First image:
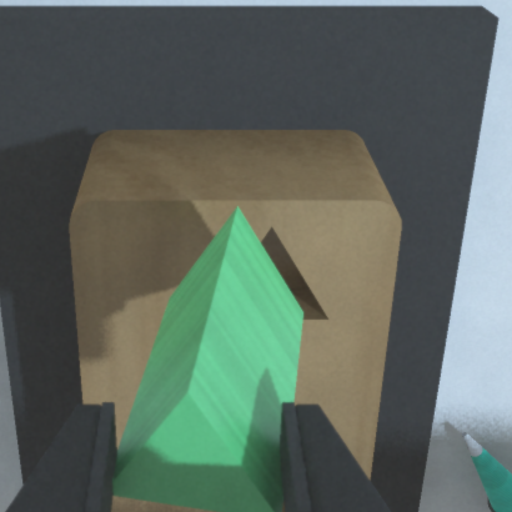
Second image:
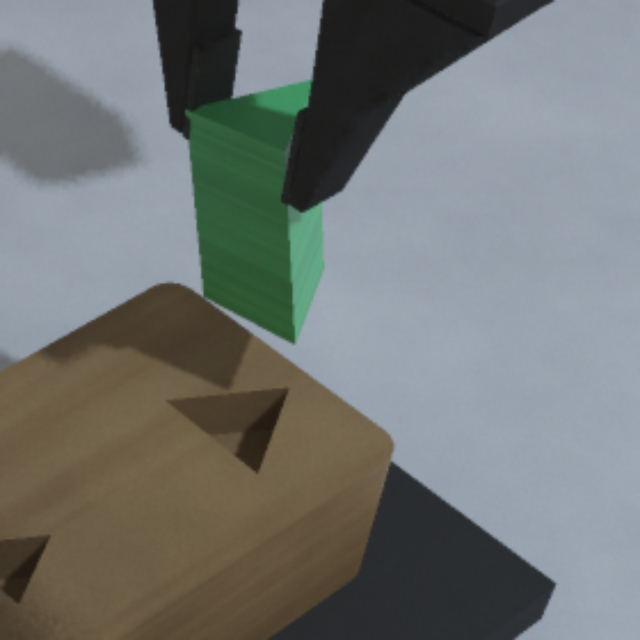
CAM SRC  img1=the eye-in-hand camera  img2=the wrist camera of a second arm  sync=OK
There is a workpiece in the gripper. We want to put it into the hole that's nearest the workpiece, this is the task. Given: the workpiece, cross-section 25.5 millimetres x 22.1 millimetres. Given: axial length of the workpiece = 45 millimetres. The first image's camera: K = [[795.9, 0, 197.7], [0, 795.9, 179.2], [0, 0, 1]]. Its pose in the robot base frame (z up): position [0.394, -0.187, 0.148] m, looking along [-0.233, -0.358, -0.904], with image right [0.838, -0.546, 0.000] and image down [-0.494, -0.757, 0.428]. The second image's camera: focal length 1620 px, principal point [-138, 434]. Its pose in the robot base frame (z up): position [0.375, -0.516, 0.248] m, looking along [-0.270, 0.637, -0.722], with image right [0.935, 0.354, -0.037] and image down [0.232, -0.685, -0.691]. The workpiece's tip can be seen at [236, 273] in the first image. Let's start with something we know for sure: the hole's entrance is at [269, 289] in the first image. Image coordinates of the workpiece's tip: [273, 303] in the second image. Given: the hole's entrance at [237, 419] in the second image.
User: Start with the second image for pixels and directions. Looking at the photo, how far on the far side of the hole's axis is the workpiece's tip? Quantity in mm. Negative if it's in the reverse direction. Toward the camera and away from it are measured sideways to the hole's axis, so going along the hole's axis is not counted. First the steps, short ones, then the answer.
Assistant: The second image: tip at [273, 303], hole at [237, 419]
The first image: tip at [236, 273], hole at [269, 289]
Let g be the gap along the axis, d the offset away from the second image's camera, and s the offset to the right in the second image
s ≈ 2.8 mm
In the second image it looks 24.8 mm out along the axis: 0.71 g + 0.71 d = 24.8
In the first image it looks -3.7 mm out along the axis: 0.55 g - 0.74 d - 0.39 s = -3.7
Solving: g = 18.0 mm, d = 16.9 mm
=> +16.9
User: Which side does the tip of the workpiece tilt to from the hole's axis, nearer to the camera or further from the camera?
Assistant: nearer
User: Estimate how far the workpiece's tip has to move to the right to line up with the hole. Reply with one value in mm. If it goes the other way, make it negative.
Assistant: -2.8
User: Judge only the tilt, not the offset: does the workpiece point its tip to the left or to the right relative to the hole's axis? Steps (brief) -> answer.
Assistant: Tip at [273, 303]
30 mm back along its center line: [266, 180]
If it were straight, that would be at [296, 186]
The difference has a component of 31.2 px to the left
At about 5.33 px/mm, that's 31.2 / 5.33 = 5.9 mm
Its back end leans asin(5.9 / 30) = 11° that way, so its tip points to the right
=> right
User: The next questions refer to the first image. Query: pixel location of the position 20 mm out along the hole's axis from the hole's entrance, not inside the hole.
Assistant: [277, 348]
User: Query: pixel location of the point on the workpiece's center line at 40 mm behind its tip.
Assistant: [196, 442]
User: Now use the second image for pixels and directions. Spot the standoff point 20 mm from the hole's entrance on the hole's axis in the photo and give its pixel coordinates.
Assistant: [250, 349]
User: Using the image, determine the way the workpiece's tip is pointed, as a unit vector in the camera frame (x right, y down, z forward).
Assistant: [0.21, 0.74, 0.64]
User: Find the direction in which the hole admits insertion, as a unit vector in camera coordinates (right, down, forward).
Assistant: [0.04, 0.69, 0.72]
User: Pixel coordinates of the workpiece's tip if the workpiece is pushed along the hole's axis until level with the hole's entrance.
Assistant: [261, 366]
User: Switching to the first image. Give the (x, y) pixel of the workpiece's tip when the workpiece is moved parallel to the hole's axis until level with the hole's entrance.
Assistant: [232, 226]
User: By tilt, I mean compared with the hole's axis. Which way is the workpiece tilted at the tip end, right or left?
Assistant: Right
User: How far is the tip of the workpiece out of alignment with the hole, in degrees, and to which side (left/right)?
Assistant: 11 degrees, right
